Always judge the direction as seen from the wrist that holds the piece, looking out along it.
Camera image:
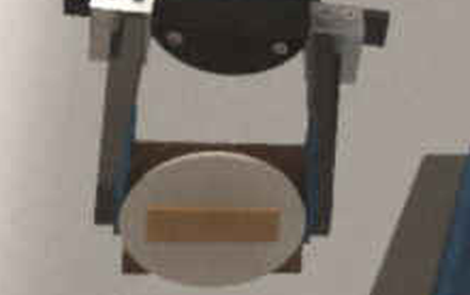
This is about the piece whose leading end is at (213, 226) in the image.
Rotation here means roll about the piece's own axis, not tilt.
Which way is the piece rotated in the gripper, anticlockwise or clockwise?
clockwise
